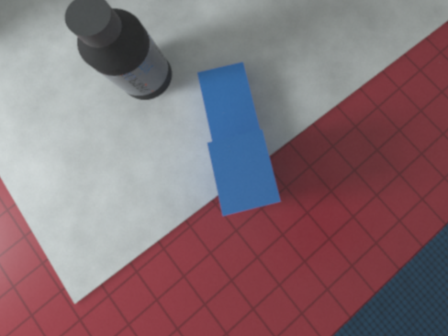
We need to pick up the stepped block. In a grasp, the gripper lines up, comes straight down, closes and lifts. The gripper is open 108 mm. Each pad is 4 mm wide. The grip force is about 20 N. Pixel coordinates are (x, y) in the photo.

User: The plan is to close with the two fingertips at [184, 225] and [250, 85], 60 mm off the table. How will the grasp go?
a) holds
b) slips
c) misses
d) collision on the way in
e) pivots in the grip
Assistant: c
